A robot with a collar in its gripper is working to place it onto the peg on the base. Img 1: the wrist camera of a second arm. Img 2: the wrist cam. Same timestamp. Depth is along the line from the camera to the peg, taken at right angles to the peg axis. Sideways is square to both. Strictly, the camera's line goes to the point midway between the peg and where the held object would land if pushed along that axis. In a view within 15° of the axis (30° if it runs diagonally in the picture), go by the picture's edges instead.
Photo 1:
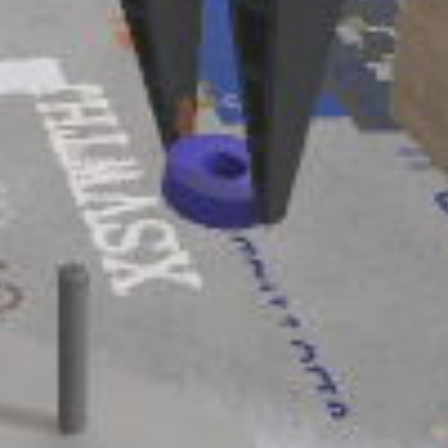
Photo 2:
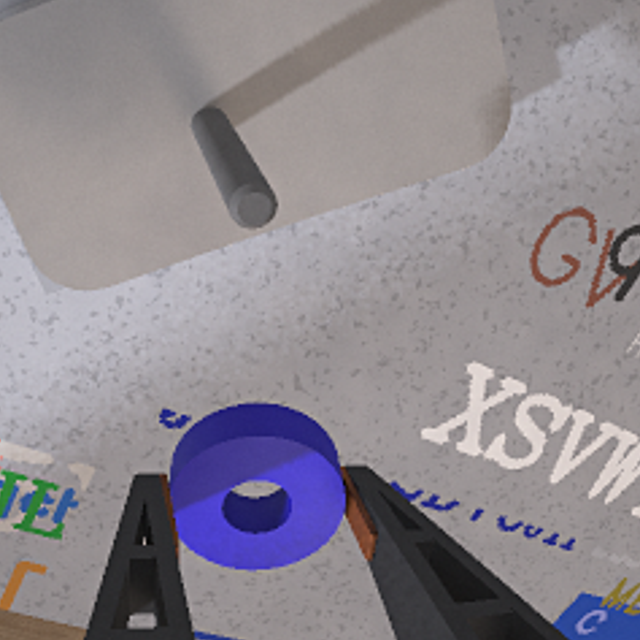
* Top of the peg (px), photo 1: [72, 268]
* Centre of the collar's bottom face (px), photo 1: [219, 196]
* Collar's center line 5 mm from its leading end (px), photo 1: [222, 178]
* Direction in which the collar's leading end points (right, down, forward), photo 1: [-0.13, 0.73, 0.67]
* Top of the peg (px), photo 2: [254, 208]
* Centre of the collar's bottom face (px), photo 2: [255, 471]
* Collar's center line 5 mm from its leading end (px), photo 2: [256, 491]
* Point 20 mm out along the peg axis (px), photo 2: [286, 271]
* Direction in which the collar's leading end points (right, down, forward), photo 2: [0.05, -0.58, 0.81]
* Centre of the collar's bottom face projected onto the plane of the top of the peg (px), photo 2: [250, 455]
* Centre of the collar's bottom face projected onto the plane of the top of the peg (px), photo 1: [218, 212]
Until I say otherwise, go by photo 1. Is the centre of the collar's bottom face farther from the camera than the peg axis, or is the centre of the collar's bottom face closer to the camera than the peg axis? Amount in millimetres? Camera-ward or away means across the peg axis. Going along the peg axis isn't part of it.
Farther, 28.5 mm
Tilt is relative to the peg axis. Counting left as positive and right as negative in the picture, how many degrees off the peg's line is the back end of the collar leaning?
-5.2°
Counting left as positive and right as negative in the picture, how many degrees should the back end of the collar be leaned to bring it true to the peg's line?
5.2°
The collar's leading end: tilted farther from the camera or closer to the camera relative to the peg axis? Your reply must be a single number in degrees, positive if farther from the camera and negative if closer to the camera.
+6.6
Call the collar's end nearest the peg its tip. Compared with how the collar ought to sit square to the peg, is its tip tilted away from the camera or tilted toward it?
Away from the camera
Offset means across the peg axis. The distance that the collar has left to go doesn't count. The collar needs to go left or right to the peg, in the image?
Left
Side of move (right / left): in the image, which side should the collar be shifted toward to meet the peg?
Left
